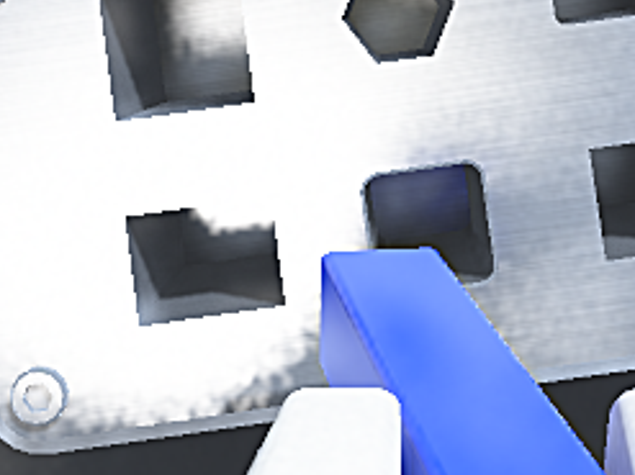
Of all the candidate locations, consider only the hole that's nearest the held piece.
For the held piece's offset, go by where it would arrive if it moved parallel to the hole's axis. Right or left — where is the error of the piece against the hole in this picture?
Left
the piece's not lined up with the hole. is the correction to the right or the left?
to the right
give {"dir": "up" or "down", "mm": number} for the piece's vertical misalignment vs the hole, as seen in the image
{"dir": "down", "mm": 4}
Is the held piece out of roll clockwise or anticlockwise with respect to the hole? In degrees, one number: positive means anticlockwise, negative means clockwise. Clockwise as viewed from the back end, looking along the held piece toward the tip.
-8.1
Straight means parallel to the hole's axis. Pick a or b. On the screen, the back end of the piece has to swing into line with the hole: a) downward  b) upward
b
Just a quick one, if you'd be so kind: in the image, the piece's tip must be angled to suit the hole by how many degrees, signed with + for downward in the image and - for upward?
+6.9°
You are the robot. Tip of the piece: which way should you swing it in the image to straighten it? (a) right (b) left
a
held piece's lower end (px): [379, 308]
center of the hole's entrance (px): [429, 229]
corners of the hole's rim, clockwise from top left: [361, 178], [479, 161], [496, 280], [378, 297]
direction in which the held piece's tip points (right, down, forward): [-0.16, -0.05, 0.99]
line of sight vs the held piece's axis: 18.5°
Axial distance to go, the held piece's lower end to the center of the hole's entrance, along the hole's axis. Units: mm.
Unclear when looking along the axis: probably 6 to 23 mm. A side view would help.
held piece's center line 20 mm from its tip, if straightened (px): [380, 358]
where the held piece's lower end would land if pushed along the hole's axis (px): [379, 272]
